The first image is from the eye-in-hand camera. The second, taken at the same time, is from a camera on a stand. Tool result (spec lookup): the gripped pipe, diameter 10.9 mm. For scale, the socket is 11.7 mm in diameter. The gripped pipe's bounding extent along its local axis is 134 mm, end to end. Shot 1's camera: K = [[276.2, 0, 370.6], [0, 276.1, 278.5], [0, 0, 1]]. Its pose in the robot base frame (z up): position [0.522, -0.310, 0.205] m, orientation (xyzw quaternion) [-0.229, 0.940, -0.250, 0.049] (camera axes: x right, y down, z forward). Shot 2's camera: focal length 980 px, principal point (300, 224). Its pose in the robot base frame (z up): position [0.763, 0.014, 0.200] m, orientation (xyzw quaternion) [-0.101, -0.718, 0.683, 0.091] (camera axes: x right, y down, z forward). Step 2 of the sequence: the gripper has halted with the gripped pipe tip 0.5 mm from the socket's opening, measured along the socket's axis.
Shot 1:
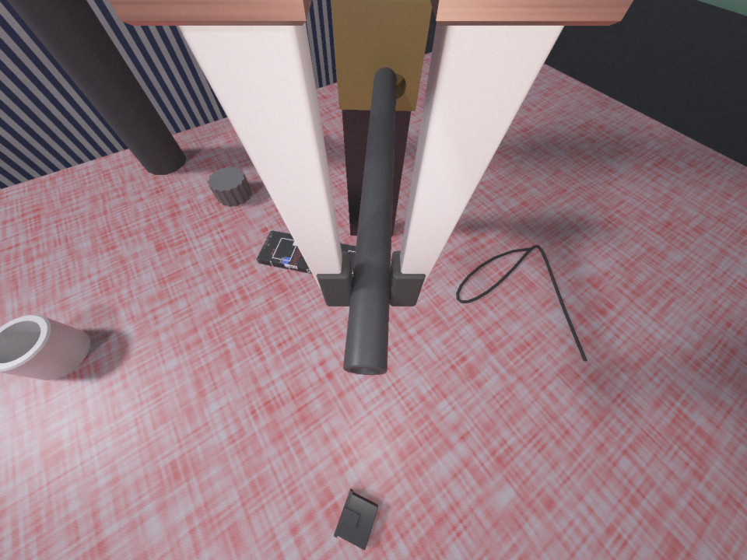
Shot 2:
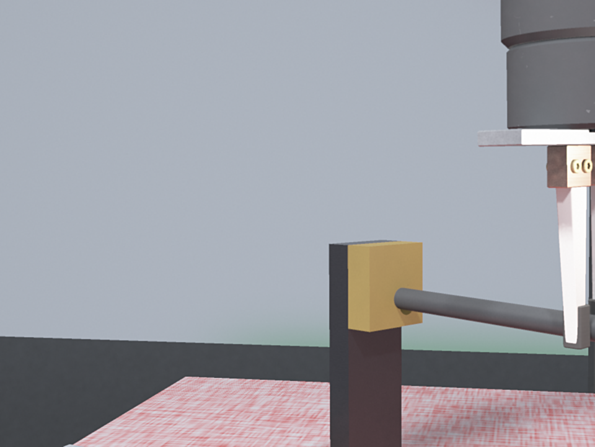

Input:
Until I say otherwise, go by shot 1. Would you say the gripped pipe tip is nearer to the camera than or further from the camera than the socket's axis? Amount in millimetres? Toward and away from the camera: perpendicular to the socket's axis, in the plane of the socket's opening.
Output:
3.7 mm nearer
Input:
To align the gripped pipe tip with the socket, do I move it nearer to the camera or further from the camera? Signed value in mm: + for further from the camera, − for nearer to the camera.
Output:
3.7
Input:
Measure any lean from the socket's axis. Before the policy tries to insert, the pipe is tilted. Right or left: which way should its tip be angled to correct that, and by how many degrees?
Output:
Left, 3.6 degrees
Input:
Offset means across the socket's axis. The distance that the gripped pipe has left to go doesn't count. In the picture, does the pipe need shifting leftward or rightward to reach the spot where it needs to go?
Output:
It needs shifting rightward.
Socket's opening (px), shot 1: (394, 86)
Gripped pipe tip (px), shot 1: (385, 80)
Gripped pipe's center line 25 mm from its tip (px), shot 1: (383, 111)
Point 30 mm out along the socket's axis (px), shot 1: (397, 123)
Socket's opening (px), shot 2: (406, 303)
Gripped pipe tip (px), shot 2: (401, 298)
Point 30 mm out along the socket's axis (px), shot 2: (453, 309)
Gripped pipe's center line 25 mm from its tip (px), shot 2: (438, 304)
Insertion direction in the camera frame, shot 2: [-0.68, -0.03, 0.73]
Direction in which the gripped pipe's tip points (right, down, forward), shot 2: [-0.63, -0.05, 0.77]
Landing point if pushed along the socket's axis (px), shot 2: (400, 298)
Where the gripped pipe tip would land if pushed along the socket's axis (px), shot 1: (385, 79)
